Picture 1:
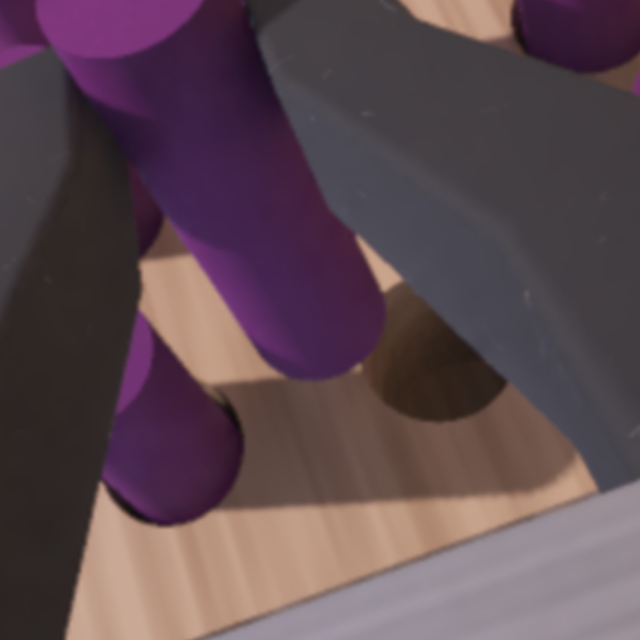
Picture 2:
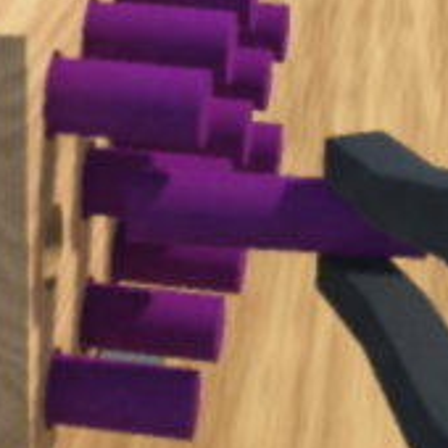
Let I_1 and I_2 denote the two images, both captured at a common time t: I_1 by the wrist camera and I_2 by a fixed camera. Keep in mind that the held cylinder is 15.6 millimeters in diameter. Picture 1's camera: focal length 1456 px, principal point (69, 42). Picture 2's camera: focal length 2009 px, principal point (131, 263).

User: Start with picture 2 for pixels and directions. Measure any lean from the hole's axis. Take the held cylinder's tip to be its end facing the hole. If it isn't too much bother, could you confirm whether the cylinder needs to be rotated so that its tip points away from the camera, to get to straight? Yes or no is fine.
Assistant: Yes
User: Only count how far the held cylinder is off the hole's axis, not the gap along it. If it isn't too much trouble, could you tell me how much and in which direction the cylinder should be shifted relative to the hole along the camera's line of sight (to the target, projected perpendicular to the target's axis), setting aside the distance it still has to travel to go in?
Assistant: 3.4 mm away from the camera
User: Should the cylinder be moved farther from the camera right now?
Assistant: Yes
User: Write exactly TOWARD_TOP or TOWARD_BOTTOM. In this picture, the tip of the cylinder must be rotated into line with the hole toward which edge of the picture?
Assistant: TOWARD_TOP
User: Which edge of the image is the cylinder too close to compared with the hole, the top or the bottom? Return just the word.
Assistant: top
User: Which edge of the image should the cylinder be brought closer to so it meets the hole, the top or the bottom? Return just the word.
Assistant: bottom
